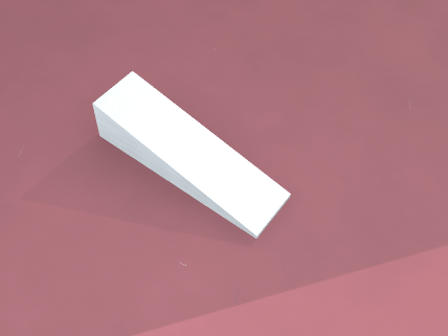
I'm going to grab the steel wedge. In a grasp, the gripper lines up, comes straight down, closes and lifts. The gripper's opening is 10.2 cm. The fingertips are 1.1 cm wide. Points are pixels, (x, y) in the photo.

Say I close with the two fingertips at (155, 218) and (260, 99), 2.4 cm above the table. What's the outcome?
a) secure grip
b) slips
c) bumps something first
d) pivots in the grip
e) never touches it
e
